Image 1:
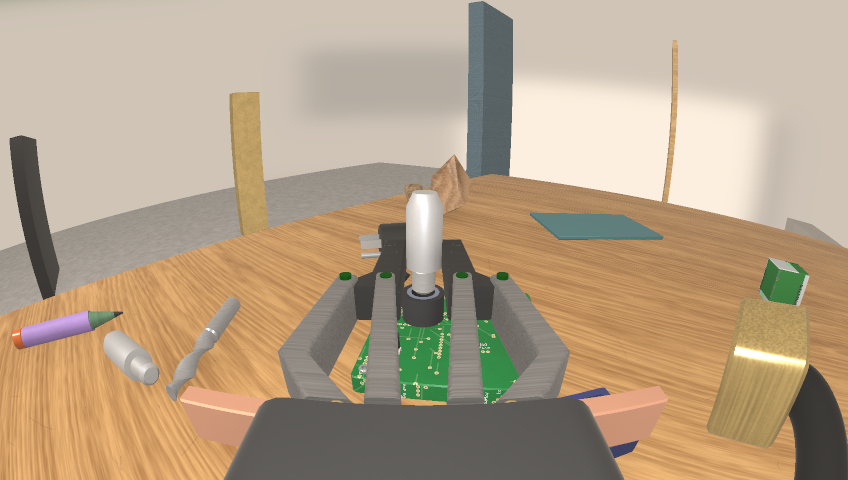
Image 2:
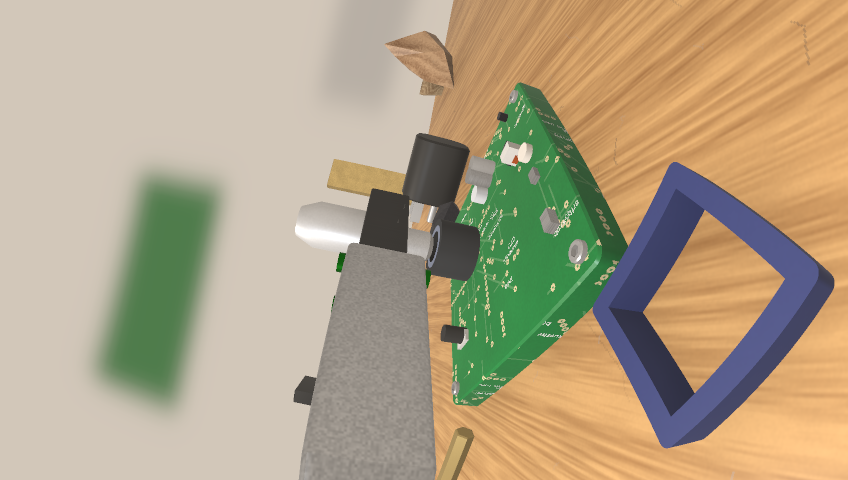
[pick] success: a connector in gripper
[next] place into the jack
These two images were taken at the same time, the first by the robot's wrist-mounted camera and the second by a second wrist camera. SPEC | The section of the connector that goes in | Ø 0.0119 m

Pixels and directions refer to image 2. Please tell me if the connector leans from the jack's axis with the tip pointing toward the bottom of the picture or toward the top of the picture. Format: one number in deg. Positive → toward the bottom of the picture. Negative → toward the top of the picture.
0
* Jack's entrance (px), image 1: (423, 291)
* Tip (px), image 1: (423, 290)
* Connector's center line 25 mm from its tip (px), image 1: (424, 245)
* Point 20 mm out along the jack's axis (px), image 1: (423, 256)
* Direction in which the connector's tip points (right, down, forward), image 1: [-0.02, 0.94, 0.33]
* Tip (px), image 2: (430, 248)
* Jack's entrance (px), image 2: (433, 246)
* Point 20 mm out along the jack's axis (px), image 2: (383, 236)
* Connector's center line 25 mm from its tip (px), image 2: (366, 234)
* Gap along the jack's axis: 1 mm
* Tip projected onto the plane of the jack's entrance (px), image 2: (433, 248)
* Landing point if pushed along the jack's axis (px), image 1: (423, 293)

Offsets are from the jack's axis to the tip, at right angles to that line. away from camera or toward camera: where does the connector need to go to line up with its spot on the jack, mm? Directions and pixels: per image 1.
away from camera, 1 mm

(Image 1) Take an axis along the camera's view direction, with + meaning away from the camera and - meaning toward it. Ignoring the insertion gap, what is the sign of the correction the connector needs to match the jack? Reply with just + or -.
+
